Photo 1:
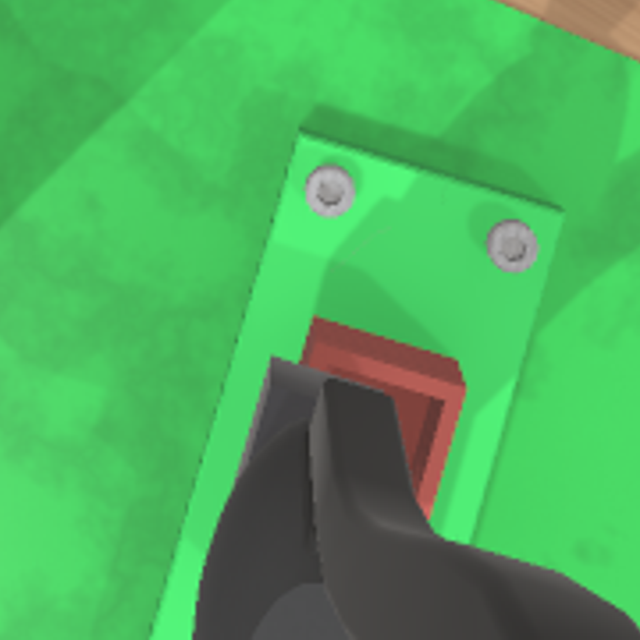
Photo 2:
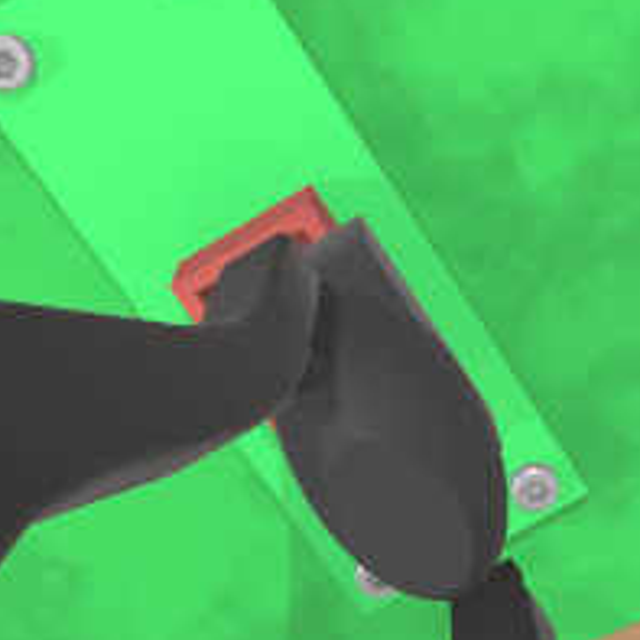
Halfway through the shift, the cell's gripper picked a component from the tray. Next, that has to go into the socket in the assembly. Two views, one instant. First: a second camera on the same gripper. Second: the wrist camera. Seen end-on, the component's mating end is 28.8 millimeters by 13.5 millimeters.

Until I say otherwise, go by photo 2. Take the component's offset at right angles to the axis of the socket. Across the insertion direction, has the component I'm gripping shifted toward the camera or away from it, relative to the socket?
It has shifted toward the camera.
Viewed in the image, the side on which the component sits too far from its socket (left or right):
Right
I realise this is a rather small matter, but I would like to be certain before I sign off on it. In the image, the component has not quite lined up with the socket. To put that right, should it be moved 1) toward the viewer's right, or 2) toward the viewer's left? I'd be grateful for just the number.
2
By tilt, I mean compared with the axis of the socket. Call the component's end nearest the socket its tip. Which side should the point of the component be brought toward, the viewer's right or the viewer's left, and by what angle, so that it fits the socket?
The viewer's right, 2°
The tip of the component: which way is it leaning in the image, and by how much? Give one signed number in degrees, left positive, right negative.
2°
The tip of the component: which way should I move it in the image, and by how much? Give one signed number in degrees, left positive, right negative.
-2°
